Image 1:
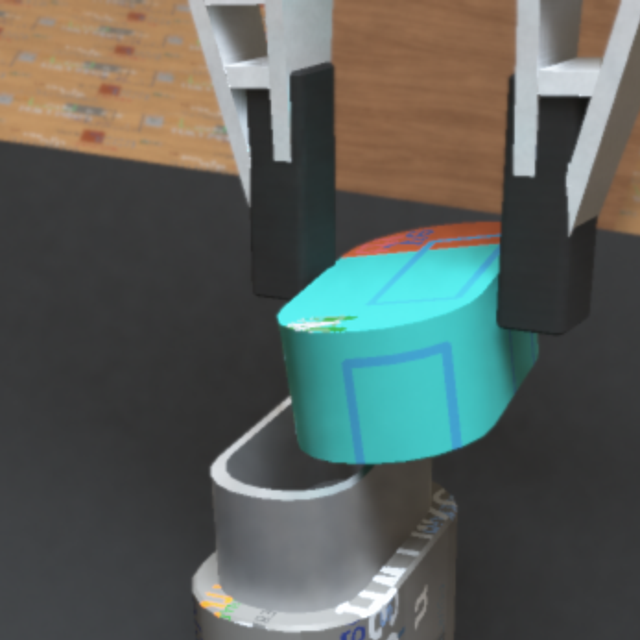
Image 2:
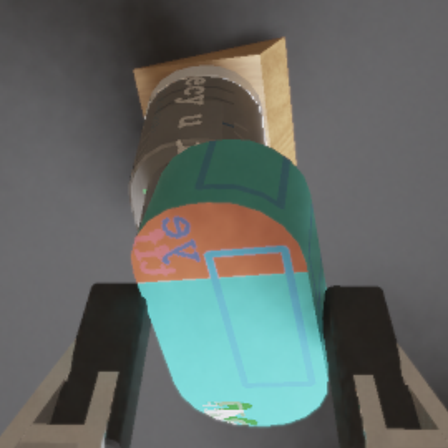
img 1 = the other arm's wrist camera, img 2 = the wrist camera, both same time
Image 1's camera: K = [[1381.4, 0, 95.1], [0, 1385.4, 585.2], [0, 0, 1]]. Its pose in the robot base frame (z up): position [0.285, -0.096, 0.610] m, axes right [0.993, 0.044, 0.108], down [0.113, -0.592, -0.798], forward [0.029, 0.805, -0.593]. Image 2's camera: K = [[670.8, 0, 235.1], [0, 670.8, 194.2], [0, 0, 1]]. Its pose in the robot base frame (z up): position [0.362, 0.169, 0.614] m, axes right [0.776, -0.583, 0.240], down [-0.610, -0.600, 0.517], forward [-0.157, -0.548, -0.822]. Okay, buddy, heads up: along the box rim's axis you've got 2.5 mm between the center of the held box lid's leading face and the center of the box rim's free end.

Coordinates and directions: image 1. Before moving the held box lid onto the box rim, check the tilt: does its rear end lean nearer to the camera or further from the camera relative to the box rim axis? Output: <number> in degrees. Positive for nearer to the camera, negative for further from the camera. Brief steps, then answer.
If it were straight, the held box lid would be seen about 68° from end-on
It's seen about 71° from end-on
Its rear end leans 71 - 68 = 3° further from the camera, so its leading end points nearer to the camera
=> -3
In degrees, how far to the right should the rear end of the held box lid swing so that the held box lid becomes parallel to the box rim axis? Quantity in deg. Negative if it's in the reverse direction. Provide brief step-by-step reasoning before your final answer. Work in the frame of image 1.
Leading end at (421, 396)
10 mm back along its center line: (414, 331)
If it were straight, that would be at (422, 332)
The difference has a component of 8.2 px to the left
At about 6.98 px/mm, that's 8.2 / 6.98 = 1.2 mm
Its rear end leans asin(1.2 / 10) = 7° that way, so its leading end points to the right
=> 7
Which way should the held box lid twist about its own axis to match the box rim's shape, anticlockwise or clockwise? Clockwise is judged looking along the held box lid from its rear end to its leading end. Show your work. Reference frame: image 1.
Across its leading end, its midline runs from (332, 399) to (516, 392)
Matched to the box rim, that would run from (335, 396) to (514, 395)
So it's rolled about 4° anticlockwise
=> clockwise
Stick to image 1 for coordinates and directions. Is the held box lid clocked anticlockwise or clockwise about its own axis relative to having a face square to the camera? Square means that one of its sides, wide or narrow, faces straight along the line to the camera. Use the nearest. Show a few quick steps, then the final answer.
Across its leading end, its midline runs from (332, 399) to (516, 392)
Square to the camera, that would run from (327, 409) to (518, 381)
So it's rolled about 18° clockwise
=> clockwise
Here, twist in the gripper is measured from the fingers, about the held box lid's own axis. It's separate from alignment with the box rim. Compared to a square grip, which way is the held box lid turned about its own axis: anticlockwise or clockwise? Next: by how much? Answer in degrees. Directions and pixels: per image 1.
anticlockwise, 12 degrees
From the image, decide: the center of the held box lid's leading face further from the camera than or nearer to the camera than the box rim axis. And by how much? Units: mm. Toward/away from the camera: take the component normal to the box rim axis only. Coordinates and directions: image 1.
further, 6.9 mm
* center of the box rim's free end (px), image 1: (325, 432)
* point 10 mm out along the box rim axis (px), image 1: (324, 369)
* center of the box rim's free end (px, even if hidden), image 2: (203, 297)
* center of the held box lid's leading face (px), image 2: (247, 256)
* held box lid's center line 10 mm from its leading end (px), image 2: (240, 292)
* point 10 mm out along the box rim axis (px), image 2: (200, 332)
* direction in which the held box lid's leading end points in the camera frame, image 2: [0.13, -0.57, 0.81]
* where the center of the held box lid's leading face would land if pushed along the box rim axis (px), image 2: (247, 248)
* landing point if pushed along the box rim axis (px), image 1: (421, 411)
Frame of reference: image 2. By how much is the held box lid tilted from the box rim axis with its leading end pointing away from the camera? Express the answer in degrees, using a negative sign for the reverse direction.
-1
